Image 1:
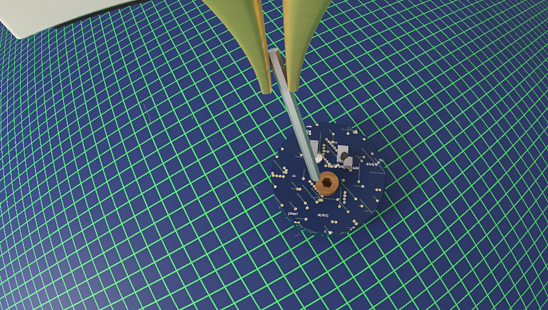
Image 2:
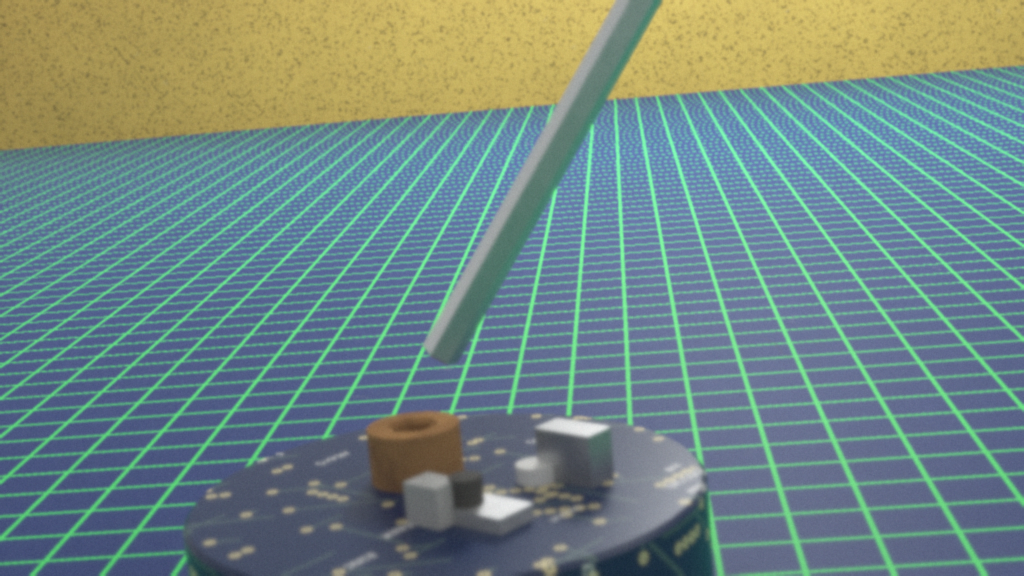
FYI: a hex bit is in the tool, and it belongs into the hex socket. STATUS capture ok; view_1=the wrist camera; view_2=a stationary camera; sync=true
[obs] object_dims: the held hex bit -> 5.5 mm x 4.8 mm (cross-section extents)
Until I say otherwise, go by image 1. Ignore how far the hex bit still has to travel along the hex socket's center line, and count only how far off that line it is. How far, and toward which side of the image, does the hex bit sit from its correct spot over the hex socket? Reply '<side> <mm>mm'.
left 6.7mm
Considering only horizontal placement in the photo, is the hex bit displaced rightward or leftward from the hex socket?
It's displaced leftward.
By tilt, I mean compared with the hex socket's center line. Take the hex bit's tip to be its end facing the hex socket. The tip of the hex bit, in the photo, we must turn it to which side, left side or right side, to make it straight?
left
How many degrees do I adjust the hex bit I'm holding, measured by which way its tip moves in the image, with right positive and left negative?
-24°
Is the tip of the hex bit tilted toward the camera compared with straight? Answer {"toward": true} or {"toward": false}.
{"toward": true}
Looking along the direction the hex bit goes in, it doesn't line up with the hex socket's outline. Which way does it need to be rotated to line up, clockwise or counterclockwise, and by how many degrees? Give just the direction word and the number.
clockwise 11
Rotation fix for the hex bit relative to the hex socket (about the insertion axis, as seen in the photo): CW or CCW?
CW
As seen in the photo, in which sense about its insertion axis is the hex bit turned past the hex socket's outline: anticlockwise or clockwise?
anticlockwise
